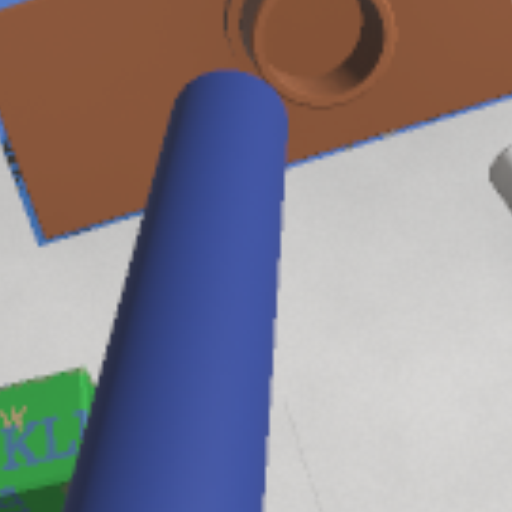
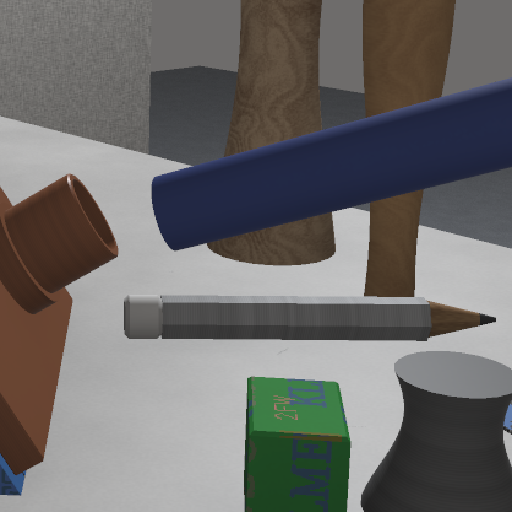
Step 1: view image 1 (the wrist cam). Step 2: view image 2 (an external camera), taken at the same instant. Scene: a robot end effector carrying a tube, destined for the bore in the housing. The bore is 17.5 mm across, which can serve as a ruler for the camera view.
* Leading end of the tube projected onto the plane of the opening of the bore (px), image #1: (219, 97)
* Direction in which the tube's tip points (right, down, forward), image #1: [0.19, -0.45, 0.87]
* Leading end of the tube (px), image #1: (228, 122)
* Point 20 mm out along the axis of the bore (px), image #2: (173, 168)

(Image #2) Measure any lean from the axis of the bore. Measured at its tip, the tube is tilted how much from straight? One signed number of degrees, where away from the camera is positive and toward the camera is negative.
+11.0°

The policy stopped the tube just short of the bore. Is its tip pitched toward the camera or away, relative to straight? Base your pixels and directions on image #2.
Its tip is pitched away from the camera.
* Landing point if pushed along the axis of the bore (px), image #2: (99, 251)
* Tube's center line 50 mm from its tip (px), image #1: (185, 380)
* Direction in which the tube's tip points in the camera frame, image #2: [-0.88, 0.26, 0.40]
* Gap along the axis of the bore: 1.58 cm
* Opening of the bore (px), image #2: (94, 214)
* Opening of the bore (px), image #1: (323, 38)
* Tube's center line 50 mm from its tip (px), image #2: (416, 147)
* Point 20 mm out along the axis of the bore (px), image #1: (351, 62)
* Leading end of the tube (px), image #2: (166, 213)

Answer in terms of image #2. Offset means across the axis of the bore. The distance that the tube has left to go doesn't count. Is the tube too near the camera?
Yes

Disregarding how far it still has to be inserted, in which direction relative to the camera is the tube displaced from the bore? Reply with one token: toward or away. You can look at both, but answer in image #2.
toward
